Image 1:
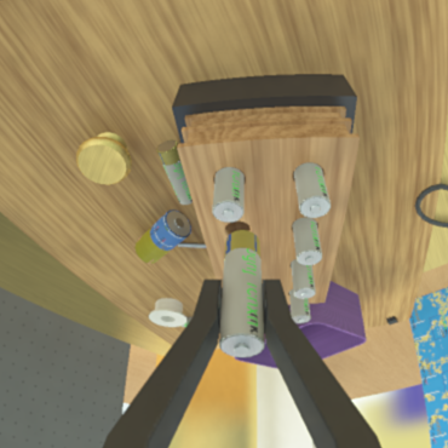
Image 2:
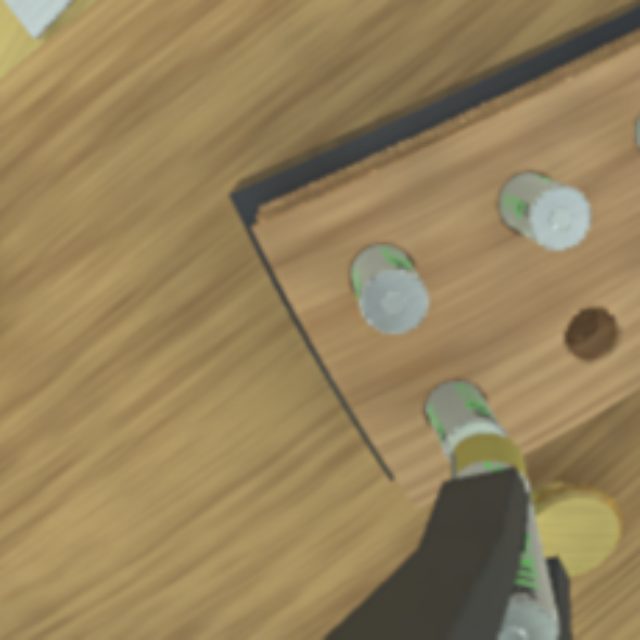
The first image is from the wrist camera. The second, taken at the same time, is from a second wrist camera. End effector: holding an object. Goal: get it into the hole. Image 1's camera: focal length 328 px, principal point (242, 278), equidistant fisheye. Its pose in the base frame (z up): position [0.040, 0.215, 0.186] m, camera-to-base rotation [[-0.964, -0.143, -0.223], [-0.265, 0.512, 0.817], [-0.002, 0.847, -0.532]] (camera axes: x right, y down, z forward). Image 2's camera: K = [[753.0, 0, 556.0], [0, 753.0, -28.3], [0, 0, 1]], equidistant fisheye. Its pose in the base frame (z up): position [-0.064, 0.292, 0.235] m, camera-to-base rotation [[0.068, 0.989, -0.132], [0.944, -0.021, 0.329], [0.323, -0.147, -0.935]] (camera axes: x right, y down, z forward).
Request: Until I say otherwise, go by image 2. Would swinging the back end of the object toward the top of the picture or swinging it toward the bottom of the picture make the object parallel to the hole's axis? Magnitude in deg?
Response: 4.0 degrees up

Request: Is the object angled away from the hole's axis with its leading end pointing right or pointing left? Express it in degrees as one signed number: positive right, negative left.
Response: 10.8

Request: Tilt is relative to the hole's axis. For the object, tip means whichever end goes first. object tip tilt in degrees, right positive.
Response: 10.8

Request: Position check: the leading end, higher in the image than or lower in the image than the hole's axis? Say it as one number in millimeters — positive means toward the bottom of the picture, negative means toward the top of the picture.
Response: 10.5

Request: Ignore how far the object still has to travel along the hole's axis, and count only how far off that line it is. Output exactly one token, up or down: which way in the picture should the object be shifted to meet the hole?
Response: up
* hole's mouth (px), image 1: (237, 230)
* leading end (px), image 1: (242, 243)
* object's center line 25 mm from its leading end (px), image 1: (242, 287)
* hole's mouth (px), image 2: (593, 334)
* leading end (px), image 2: (486, 461)
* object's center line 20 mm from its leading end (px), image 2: (492, 518)
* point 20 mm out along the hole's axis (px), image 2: (625, 359)
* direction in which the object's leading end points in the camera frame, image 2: [-0.14, 0.08, 0.99]
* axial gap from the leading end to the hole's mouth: 40.6 mm
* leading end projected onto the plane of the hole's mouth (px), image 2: (446, 387)
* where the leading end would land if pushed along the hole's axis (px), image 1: (242, 179)
